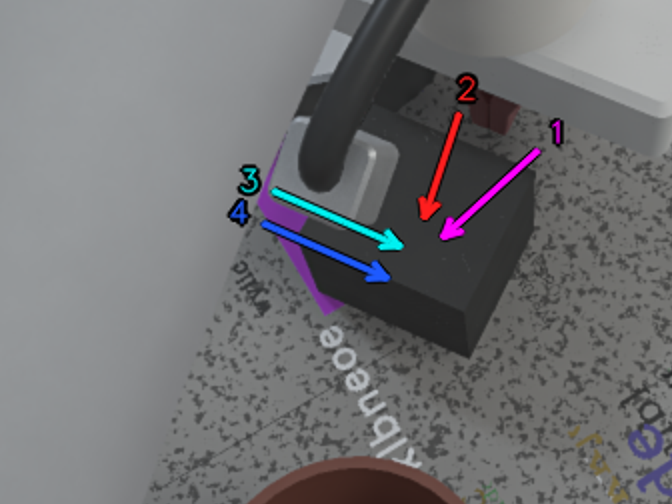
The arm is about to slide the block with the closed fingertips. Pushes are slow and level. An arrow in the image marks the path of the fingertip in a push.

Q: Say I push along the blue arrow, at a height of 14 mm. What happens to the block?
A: It slides, and turns counterclockwise by about 20° (seen from above).
